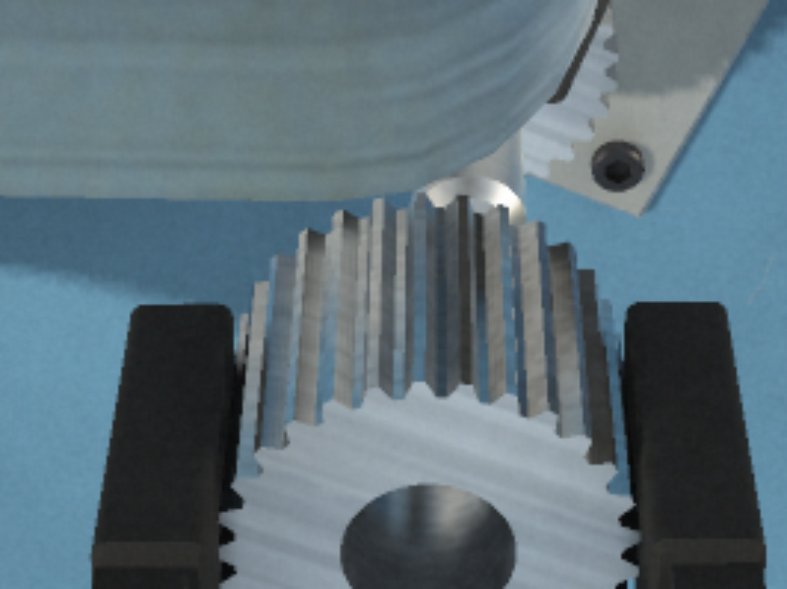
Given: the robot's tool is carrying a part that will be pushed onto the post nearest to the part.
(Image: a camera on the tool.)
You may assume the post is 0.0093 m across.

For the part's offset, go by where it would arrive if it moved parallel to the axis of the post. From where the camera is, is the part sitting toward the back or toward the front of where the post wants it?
front
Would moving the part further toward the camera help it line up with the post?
No
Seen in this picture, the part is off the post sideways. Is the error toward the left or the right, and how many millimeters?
Toward the left, 3 mm
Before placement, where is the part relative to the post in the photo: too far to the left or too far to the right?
It's too far to the left.
